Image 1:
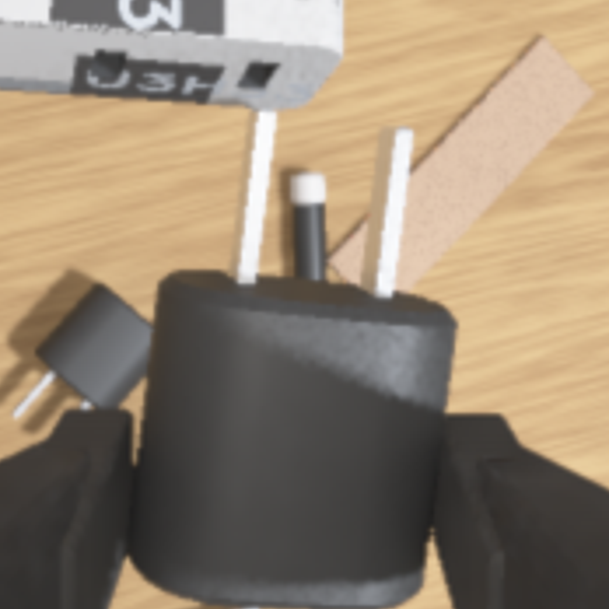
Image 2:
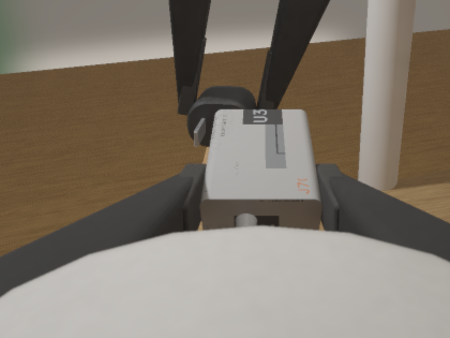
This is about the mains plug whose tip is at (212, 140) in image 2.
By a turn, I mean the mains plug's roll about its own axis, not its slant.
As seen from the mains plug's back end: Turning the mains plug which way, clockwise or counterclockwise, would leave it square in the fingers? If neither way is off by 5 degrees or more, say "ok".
counterclockwise

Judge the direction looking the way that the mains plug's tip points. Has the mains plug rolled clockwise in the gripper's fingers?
yes
